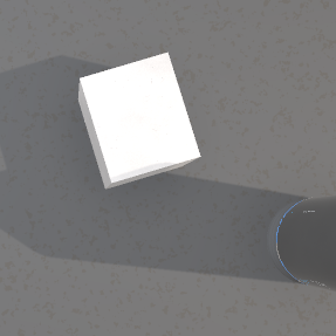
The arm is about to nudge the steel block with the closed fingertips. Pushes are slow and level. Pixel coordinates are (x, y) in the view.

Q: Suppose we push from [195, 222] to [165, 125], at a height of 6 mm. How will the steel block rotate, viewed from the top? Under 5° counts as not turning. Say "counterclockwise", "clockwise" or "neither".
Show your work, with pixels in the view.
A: In the view, it goes mostly up.
The center of mass is at [134, 125]. Projected to the push's height, it's at [130, 131].
The push's line passes right of the center of mass.
Pushing up, right of the center of mass, turns it counterclockwise.
Answer: counterclockwise
